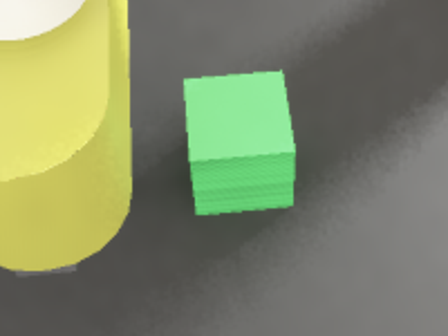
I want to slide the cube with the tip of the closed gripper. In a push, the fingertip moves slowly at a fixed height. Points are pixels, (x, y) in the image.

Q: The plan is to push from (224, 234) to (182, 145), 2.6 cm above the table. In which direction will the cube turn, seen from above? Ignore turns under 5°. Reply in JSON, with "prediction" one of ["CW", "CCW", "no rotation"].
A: {"prediction": "CW"}
